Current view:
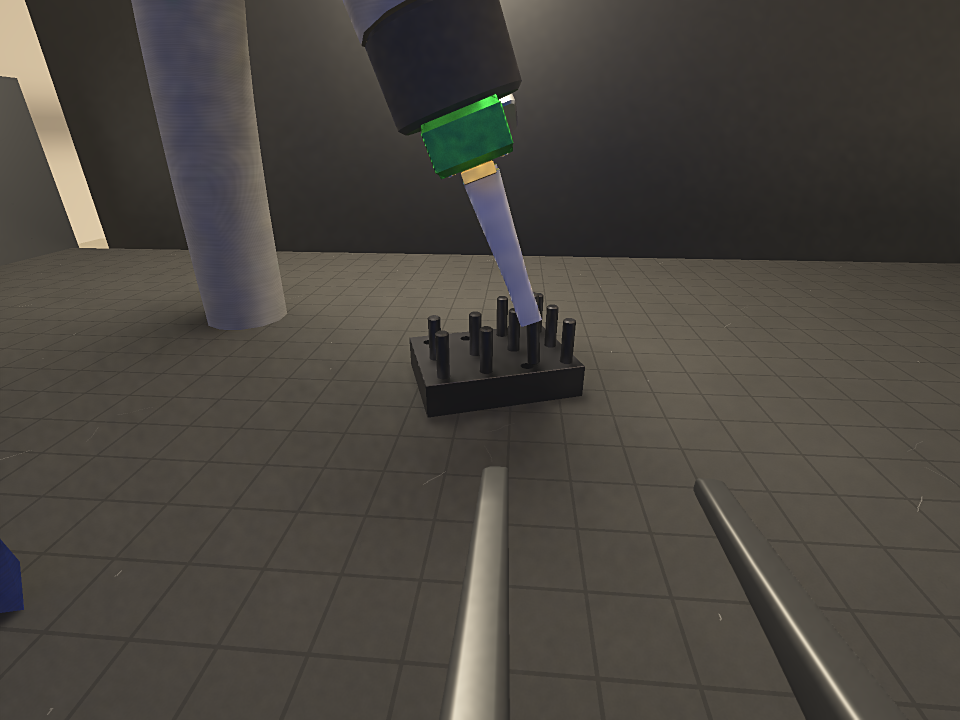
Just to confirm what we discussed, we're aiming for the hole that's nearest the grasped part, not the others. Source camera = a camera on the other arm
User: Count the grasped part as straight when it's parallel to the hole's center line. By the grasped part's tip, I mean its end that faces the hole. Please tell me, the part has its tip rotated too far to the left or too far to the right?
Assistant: Too far to the right.
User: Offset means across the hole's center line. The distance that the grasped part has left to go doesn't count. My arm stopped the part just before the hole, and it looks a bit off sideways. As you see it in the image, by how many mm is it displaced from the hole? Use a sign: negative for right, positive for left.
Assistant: -4 mm
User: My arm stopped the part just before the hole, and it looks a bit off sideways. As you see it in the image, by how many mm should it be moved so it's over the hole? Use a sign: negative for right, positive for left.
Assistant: +4 mm
